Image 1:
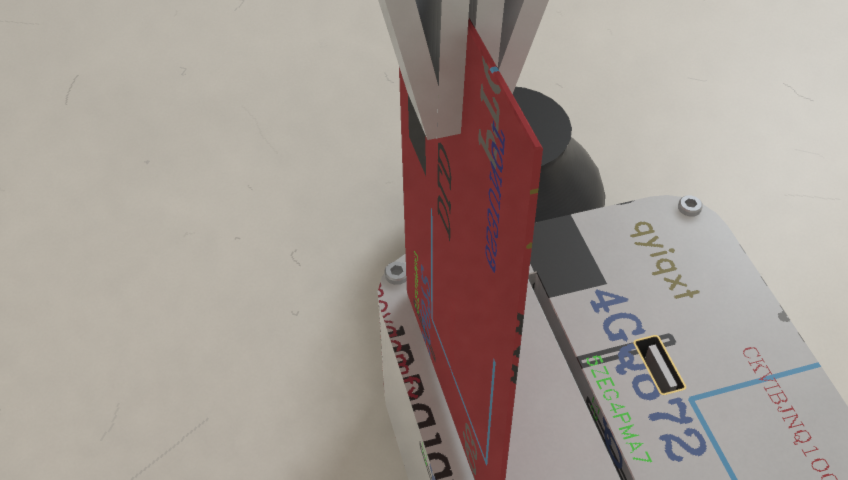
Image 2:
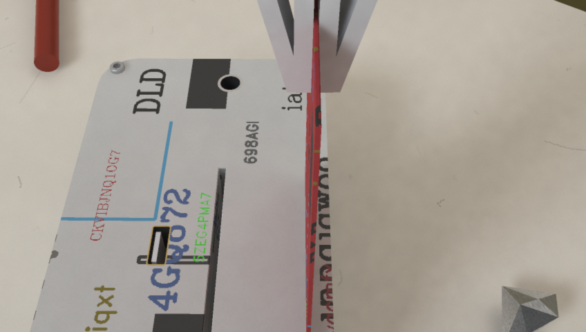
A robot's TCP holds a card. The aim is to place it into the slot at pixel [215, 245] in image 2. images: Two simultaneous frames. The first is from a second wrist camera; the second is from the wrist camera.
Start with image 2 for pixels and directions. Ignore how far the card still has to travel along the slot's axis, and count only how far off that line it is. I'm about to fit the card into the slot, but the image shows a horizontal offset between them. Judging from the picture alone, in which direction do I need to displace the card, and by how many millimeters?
Left, 25 mm.

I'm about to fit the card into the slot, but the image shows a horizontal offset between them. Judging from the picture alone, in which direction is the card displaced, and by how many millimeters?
Right, 25 mm.

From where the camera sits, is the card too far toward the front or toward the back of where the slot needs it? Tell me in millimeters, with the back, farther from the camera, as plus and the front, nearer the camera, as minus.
-5 mm

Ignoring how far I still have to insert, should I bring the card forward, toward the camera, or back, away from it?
I should bring it back.

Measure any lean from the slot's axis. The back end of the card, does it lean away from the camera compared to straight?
No

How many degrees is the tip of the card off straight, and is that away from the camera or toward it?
2°, away from the camera

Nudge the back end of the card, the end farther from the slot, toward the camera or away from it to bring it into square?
Away from it
